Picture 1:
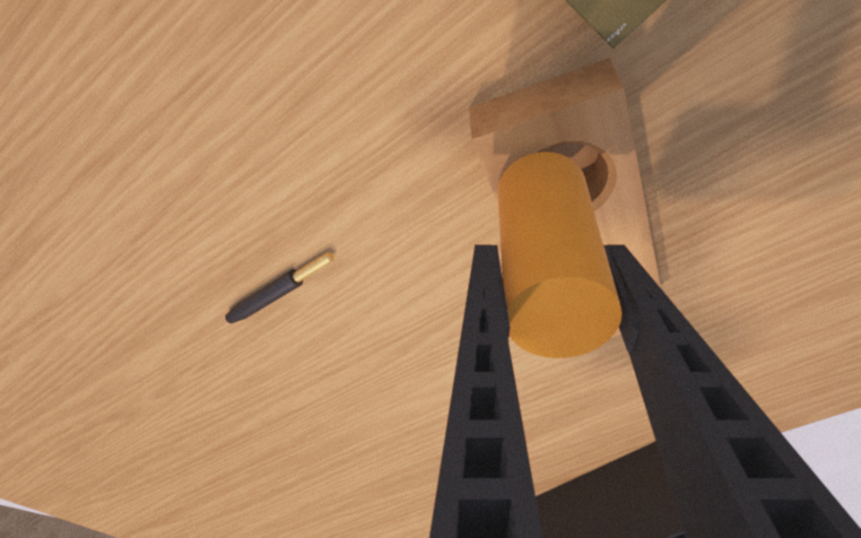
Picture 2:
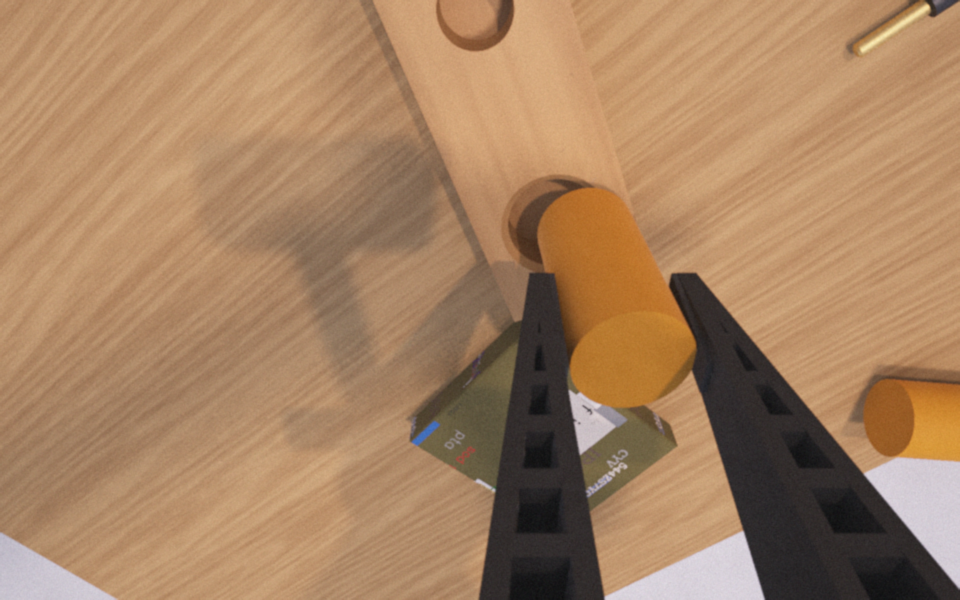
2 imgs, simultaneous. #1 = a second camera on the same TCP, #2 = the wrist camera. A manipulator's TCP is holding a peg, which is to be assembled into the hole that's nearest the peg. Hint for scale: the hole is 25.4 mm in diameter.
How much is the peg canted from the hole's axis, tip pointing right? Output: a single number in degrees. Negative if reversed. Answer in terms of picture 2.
-1
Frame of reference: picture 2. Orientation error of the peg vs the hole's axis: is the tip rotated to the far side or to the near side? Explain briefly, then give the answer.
If it were straight, the peg would be seen about 26° from end-on
It's seen about 32° from end-on
Its tail end leans 32 - 26 = 6° to the far side, so its tip points to the near side
=> Near side
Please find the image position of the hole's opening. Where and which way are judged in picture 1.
(565, 184)
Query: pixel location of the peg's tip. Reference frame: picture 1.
(541, 190)
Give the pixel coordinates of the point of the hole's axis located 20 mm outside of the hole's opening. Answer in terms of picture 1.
(577, 229)
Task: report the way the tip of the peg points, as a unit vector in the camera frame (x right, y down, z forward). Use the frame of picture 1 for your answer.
[0.05, -0.64, 0.76]
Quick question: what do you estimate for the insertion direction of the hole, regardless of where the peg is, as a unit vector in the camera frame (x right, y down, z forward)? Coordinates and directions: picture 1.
[0.00, -0.70, 0.71]
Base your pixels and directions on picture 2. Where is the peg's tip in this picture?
(585, 231)
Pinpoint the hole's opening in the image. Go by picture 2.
(555, 226)
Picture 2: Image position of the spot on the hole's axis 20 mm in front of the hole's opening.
(563, 261)
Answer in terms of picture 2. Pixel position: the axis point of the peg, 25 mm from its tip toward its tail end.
(604, 284)
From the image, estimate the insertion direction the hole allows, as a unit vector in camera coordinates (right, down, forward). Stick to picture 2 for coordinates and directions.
[0.00, -0.51, 0.86]
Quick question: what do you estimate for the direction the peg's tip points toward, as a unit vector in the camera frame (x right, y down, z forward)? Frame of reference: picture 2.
[-0.05, -0.58, 0.81]
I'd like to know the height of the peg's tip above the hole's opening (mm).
3.2
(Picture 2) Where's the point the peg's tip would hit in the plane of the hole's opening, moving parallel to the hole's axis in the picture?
(583, 226)
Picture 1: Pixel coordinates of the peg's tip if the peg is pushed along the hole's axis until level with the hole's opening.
(539, 184)
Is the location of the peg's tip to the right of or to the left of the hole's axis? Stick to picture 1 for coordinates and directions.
Left
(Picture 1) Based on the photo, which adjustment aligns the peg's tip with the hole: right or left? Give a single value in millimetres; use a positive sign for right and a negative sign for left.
7.0
